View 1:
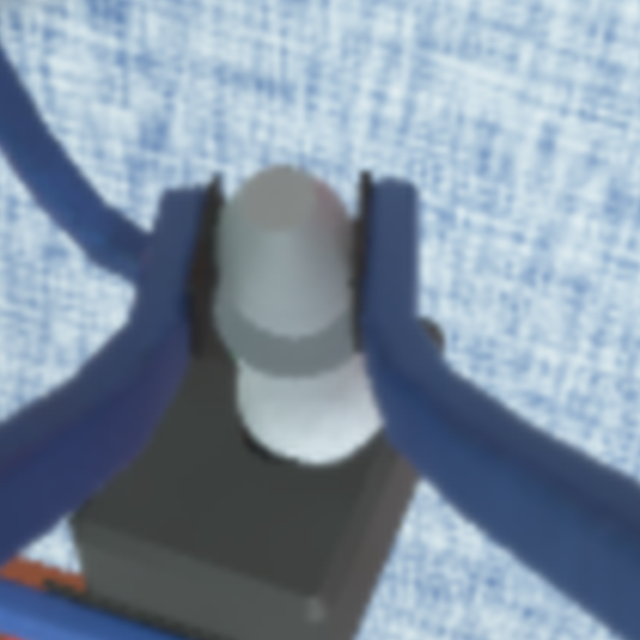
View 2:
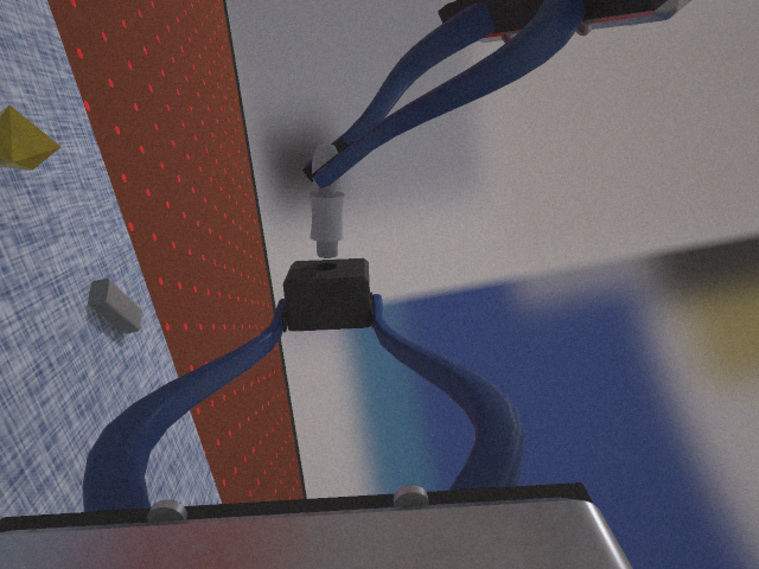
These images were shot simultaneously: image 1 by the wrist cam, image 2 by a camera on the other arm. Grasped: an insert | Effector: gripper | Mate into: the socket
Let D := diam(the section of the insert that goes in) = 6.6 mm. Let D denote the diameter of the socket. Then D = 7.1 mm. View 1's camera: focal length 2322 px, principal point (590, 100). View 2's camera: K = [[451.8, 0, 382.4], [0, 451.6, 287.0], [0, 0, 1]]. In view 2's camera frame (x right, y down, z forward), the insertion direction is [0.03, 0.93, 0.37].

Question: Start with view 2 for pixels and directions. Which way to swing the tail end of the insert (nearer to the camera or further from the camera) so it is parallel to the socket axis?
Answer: further
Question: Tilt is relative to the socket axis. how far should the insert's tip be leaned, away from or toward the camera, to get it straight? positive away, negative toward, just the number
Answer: -2°
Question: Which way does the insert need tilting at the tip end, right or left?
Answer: Right
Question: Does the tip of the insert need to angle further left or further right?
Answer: Further right
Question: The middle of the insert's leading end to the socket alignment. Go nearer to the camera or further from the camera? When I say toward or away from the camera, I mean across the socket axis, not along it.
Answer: nearer
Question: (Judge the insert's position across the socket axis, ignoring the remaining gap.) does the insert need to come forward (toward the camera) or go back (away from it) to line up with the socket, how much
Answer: forward, 2.8 mm
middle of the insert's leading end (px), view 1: (322, 420)
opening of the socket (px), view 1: (288, 417)
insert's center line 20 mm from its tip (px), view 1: (297, 297)
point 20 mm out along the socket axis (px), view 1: (278, 281)
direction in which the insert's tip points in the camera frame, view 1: [-0.02, 0.51, 0.86]
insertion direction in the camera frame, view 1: [-0.07, 0.56, 0.83]
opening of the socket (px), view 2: (325, 266)
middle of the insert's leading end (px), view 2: (327, 255)
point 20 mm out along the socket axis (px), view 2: (320, 202)
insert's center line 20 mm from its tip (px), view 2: (326, 191)
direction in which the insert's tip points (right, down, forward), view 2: [-0.04, 0.92, 0.40]
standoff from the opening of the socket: 2.9 mm
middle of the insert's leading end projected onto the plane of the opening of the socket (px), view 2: (328, 263)
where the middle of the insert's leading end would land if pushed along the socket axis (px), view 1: (323, 438)
